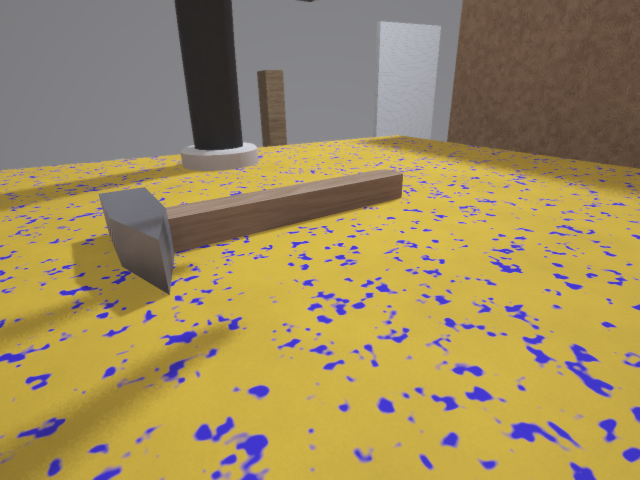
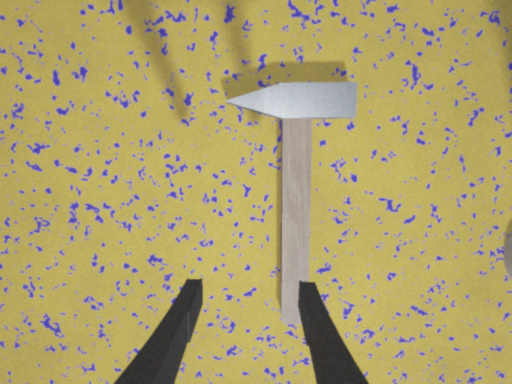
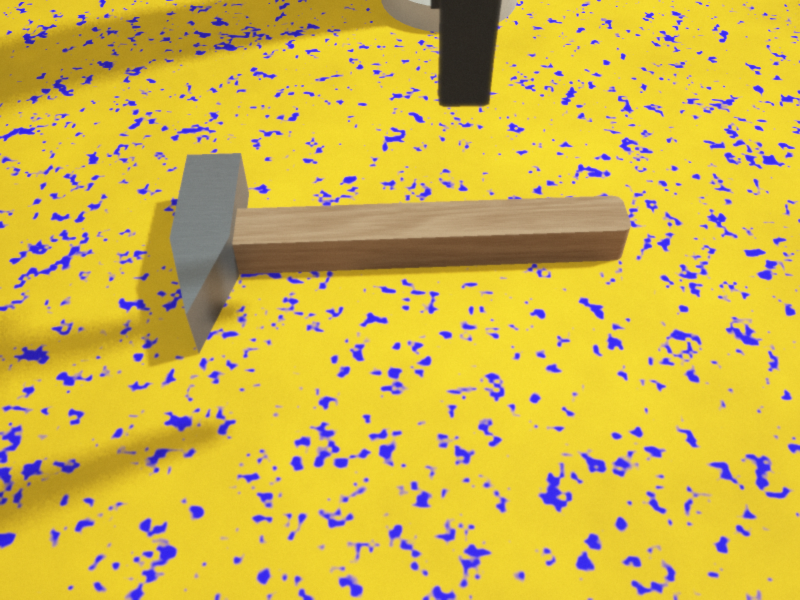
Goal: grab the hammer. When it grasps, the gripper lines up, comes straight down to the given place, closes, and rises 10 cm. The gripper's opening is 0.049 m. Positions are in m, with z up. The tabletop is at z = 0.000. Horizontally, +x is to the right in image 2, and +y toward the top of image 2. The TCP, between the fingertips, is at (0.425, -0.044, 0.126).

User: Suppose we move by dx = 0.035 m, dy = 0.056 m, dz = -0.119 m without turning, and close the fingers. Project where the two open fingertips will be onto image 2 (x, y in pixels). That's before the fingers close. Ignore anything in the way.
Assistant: (267, 161) and (325, 162)

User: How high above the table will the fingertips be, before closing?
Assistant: 0.007 m

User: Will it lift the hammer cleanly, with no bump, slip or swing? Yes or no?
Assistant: Yes
